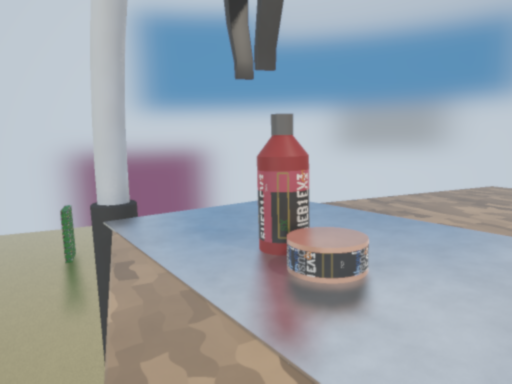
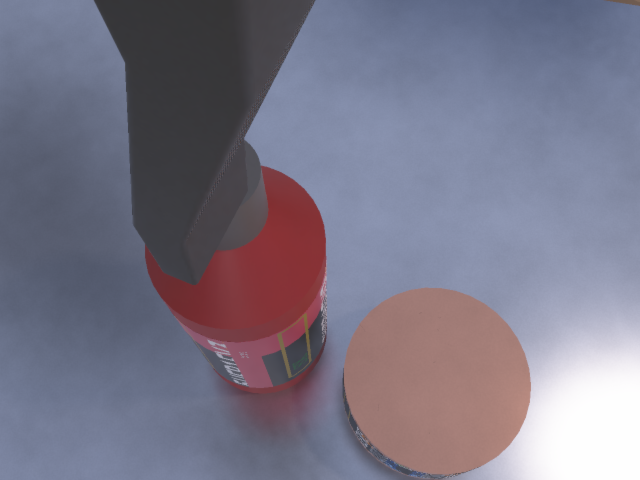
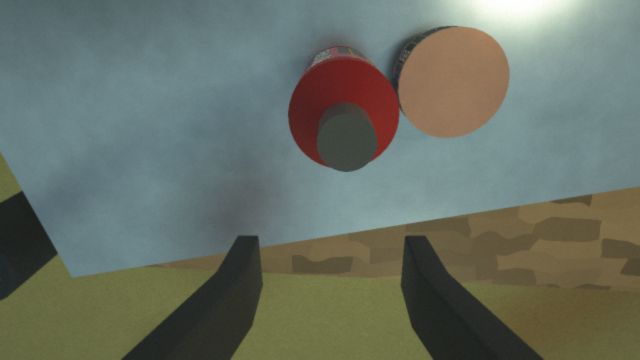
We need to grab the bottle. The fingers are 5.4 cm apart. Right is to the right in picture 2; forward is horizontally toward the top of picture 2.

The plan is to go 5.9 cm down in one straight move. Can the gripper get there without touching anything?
Yes.
